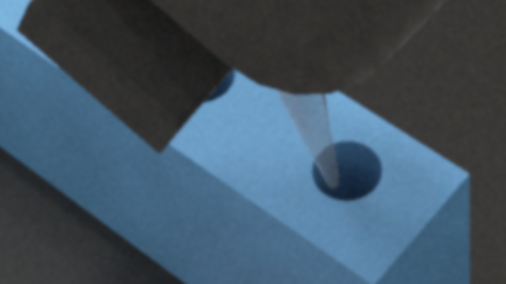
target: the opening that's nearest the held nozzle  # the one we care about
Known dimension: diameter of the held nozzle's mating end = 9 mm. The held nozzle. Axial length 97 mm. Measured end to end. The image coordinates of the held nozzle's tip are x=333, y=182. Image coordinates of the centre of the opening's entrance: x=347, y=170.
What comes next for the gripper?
Swing the held nozzle's upper end 6.8° right and 3.3° away from the camera, pivoting on its leading end. Shift the held nozzle 2 mm right and 3 mm away from the camera. Then push it straight in.
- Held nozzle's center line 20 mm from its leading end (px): x=310, y=115
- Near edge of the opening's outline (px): x=349, y=200
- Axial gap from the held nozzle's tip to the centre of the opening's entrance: 1 mm
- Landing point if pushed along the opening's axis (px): x=333, y=186
